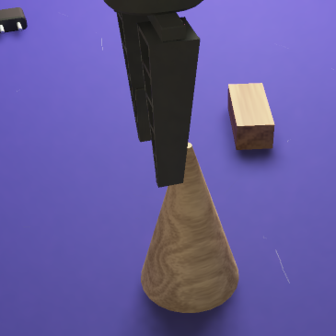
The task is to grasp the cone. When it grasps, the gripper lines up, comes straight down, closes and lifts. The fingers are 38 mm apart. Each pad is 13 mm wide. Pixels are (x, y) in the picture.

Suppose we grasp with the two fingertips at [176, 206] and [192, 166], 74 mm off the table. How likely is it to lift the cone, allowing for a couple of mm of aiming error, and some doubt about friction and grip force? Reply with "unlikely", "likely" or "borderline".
likely
